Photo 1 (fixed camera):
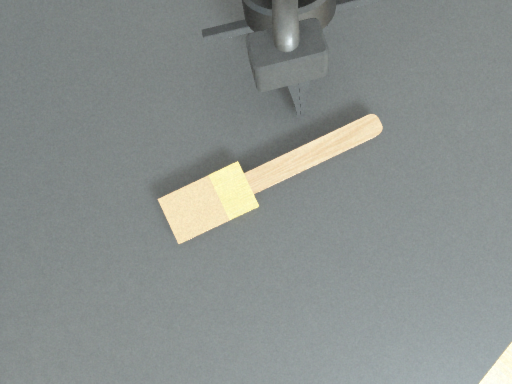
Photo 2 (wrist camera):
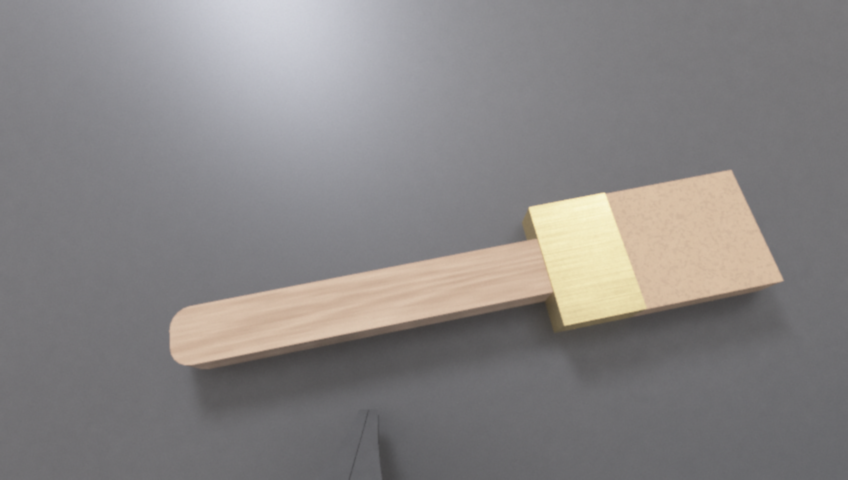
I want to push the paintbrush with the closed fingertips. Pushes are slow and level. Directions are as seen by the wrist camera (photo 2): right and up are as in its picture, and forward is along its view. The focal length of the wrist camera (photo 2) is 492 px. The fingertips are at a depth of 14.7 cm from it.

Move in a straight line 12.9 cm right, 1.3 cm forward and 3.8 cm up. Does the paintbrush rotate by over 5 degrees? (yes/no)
no

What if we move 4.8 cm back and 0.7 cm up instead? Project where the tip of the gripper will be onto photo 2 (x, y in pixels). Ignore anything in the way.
(343, 464)
